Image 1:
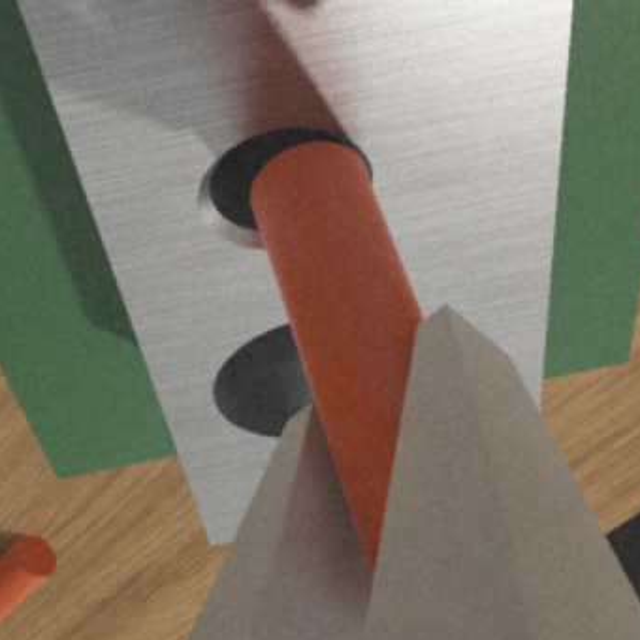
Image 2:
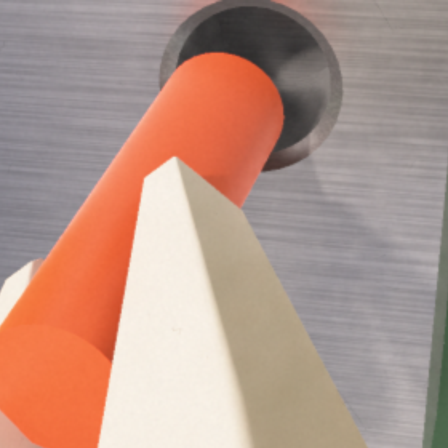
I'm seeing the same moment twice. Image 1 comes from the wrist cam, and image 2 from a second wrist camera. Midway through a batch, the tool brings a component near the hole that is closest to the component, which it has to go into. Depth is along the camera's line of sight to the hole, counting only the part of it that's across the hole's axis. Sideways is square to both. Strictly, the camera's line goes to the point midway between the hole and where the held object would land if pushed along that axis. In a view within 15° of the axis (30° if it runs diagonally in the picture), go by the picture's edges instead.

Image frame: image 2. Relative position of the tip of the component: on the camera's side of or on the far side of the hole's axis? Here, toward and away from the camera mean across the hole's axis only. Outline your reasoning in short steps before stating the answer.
Image 2: leading end at x=223, y=109, hole at x=249, y=87
Image 1: leading end at x=308, y=188, hole at x=286, y=192
Let g be the gap along the axis, d the offset away from image 2's camera, and s the offset to the right in image 2
s ≈ -1.6 mm
In image 2 it looks 3.8 mm out along the axis: 0.42 g + 0.91 d + 0.01 s = 3.8
In image 1 it looks 0.2 mm out along the axis: 0.76 g - 0.59 d - 0.29 s = 0.2
Solving: g = 2.1 mm, d = 3.2 mm
Final answer: Far side

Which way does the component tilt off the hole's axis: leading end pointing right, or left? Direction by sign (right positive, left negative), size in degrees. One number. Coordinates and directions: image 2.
2

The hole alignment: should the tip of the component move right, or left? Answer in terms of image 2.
Right

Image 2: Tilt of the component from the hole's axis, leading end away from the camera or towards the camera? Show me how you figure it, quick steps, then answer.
If it were straight, the component would be seen about 26° from end-on
It's seen about 32° from end-on
Its tail end leans 32 - 26 = 6° away from the camera, so its leading end points towards the camera
Final answer: Towards

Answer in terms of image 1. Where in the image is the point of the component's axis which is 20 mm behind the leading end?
x=350, y=305

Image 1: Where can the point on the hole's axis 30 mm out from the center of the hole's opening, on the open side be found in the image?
x=329, y=384

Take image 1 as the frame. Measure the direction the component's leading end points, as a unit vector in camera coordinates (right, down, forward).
[-0.26, -0.81, 0.53]

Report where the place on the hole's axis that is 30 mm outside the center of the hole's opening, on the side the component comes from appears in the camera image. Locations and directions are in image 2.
x=196, y=196

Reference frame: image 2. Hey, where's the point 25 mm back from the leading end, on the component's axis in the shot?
x=160, y=213

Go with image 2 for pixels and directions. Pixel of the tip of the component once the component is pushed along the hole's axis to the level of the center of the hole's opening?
x=226, y=103

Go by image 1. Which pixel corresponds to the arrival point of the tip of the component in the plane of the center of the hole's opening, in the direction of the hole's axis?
x=305, y=175
